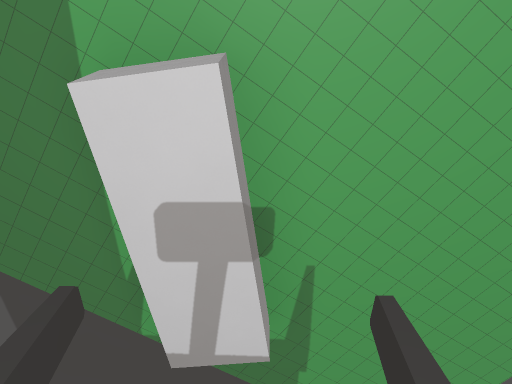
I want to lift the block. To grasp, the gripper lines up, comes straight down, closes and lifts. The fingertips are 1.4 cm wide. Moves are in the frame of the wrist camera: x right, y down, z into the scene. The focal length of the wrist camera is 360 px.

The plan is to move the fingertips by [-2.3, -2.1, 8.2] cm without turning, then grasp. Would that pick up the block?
Yes.
